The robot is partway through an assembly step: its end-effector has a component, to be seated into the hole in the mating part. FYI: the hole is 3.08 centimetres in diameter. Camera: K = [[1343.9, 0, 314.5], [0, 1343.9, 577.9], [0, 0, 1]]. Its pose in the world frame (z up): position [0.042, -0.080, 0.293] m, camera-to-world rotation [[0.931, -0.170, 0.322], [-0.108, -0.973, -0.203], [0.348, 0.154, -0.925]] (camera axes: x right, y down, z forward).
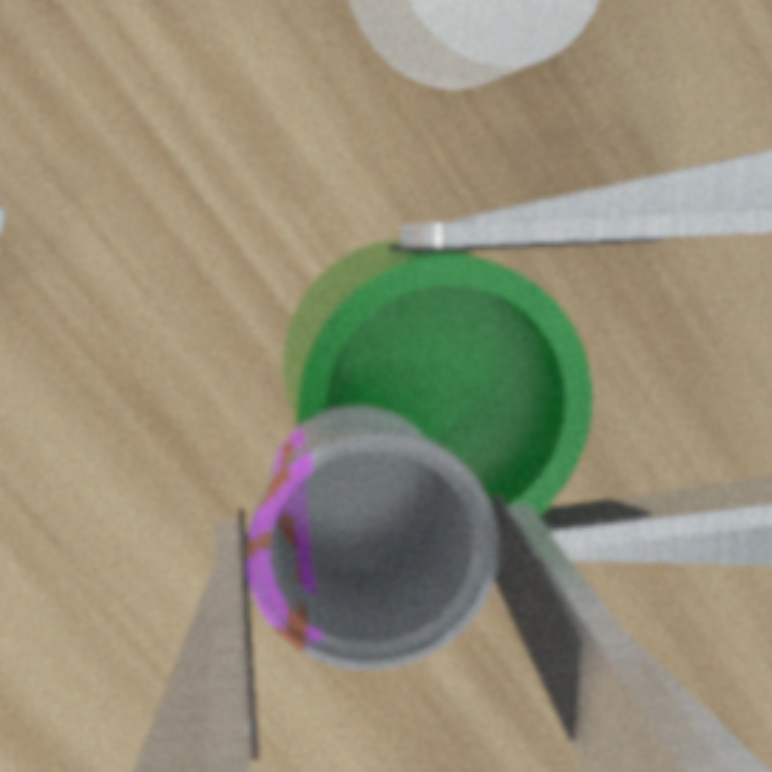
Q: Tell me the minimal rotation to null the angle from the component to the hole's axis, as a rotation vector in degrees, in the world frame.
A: [-5, 0, -2]

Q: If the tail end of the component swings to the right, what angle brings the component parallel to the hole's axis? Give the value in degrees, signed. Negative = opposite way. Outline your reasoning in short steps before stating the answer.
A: Leading end at [354, 493]
20 mm back along its center line: [372, 550]
If it were straight, that would be at [371, 535]
The difference has a component of 0.6 px to the right
At about 8.89 px/mm, that's 0.6 / 8.89 = 0.1 mm
Its tail end leans asin(0.1 / 20) = 0° that way
Answer: 0

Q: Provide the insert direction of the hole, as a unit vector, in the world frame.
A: [0.30, 0.10, -0.95]

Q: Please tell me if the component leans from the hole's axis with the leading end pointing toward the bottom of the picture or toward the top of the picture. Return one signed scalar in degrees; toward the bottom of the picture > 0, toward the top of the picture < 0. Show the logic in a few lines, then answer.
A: Leading end at [354, 493]
20 mm back along its center line: [372, 550]
If it were straight, that would be at [371, 535]
The difference has a component of 15.8 px toward the bottom of the picture
At about 8.62 px/mm, that's 15.8 / 8.62 = 1.8 mm
Its tail end leans asin(1.8 / 20) = 5° that way, so its leading end points toward the top of the picture
Answer: -5

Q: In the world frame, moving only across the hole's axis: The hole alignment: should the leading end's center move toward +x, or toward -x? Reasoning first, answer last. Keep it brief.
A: Move to the right ≈ 11.9 mm, along [0.95, -0.10, 0.29]
Move toward the bottom of the picture ≈ -10.1 mm, along [-0.07, -0.99, -0.12]
x: 11.9 × 0.95 + -10.1 × -0.07 = 12.0 mm
Answer: +x

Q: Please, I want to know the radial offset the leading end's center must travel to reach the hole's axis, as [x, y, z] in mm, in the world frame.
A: [12.0, 8.8, 4.6]

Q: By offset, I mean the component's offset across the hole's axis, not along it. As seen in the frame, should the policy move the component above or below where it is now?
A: Above

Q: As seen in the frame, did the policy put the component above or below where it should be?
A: Below

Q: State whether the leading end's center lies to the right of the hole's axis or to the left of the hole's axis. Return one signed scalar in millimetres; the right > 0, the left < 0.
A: -11.9
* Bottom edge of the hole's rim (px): [442, 526]
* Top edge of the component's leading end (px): [356, 406]
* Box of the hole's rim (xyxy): [325, 285, 565, 526]
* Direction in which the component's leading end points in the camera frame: [-0.07, -0.38, 0.92]
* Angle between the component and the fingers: 2°
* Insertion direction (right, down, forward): [-0.07, -0.29, 0.95]
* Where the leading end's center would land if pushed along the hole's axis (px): [352, 487]
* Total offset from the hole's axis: 15.6 mm
